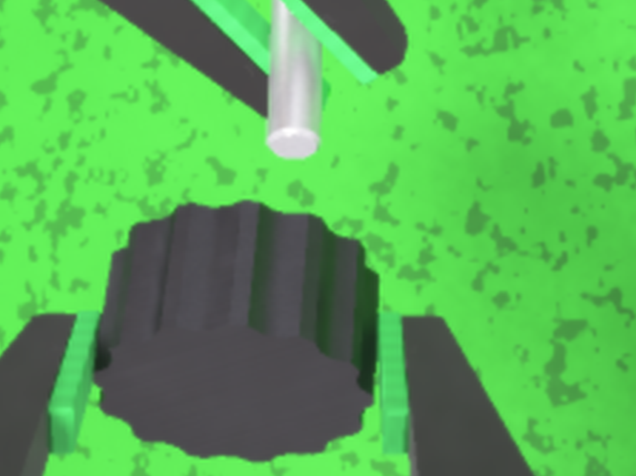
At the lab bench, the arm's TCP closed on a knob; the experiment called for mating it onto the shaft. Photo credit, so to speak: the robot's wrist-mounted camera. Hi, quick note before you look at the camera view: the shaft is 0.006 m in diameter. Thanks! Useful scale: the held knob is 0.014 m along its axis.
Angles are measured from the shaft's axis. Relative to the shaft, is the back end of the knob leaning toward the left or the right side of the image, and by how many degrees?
Toward the left side, 3 degrees
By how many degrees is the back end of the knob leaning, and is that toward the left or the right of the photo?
3°, toward the left.
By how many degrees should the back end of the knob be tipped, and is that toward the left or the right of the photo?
3°, toward the right.
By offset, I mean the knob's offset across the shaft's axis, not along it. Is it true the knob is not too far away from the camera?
No
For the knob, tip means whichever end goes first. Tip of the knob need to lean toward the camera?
Yes
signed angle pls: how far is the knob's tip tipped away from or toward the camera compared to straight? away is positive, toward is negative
+4°
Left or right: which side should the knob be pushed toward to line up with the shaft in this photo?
right
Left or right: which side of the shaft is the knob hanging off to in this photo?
left
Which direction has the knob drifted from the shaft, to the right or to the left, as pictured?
It has drifted to the left.
